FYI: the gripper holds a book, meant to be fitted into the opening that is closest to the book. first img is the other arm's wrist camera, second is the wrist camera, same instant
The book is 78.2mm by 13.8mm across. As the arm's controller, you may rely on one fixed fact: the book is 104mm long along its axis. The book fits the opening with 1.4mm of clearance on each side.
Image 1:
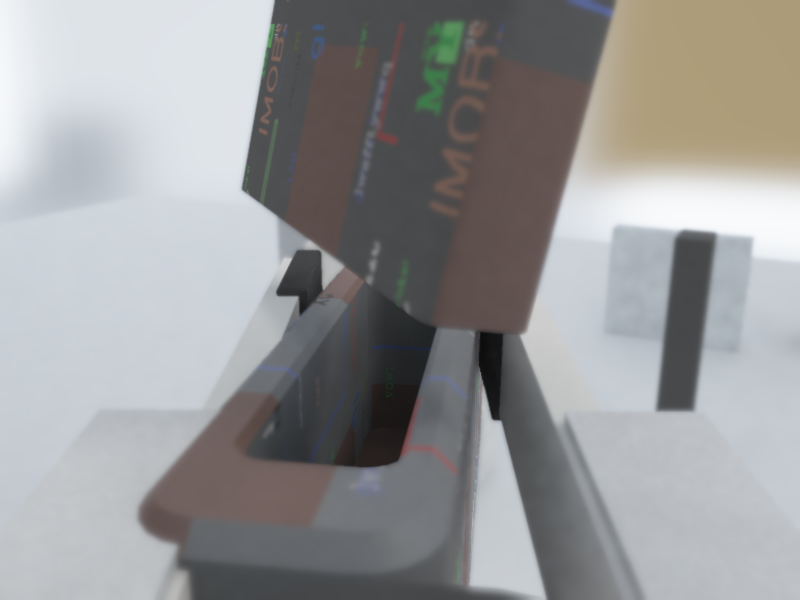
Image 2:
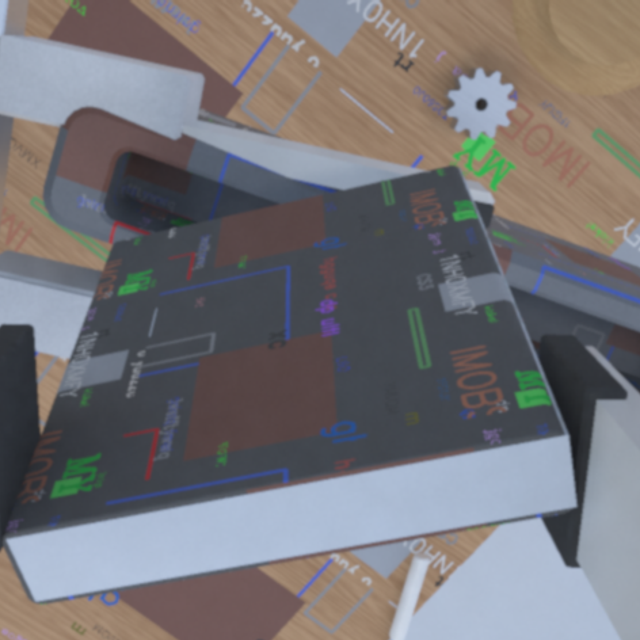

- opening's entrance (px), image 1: (378, 334)
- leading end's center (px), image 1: (347, 243)
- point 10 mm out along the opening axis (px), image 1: (378, 269)
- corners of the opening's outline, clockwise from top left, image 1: (369, 269), (451, 272), (395, 465), (235, 453)
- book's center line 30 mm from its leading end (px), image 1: (390, 36)
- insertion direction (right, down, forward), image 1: [-0.01, 0.96, 0.28]
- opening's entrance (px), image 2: (274, 240)
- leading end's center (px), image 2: (287, 232)
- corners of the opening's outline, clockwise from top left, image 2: (119, 147), (449, 264), (422, 329), (99, 216)
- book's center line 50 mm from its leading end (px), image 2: (285, 339)
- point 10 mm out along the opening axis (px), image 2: (274, 248)
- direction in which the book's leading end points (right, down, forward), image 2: [0.03, -0.52, 0.85]
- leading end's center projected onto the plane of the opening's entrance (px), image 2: (287, 222)
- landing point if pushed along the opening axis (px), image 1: (348, 329)
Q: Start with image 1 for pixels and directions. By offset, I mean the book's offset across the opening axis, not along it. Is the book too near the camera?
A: No
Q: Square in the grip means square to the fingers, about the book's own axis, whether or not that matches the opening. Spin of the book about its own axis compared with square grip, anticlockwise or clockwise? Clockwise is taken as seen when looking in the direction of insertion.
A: anticlockwise
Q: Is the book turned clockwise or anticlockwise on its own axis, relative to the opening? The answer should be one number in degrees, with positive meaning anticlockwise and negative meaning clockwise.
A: 33
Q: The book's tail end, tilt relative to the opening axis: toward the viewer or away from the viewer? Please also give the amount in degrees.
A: away, 2°
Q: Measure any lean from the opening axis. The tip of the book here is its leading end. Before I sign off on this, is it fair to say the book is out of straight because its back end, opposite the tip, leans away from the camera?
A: Yes
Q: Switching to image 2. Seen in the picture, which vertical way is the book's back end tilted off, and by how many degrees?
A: Down, 12°
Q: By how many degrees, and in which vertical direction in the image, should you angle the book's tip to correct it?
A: 12° down
